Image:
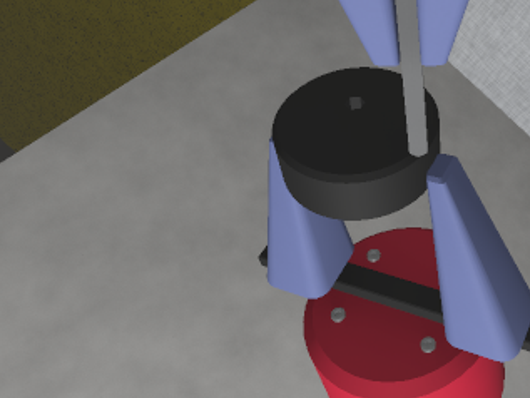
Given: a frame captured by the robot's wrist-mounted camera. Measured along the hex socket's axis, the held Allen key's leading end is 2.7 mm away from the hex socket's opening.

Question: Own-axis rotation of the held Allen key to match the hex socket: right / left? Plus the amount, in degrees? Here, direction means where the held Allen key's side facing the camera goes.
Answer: Can't tell exactly from this view: somewhere between 44° left and 13° left. I'd look again from closer, or from another side.
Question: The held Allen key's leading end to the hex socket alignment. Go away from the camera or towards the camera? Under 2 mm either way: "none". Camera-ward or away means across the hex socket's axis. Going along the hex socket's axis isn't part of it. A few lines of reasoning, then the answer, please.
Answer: Tip at (418, 150), hex socket at (354, 103)
Gap along the axis ≈ 2.7 mm
Pushed straight in, it lands at (419, 157)
Its miss has a component of 61.4 px towards the camera
Scale that way ≈ 2.71 px/mm
Offset = 61.4 / 2.71 = 22.7 mm
Answer: away
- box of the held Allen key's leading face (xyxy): [409, 143, 427, 157]
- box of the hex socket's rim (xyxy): [345, 96, 364, 109]
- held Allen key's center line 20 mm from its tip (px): (413, 88)
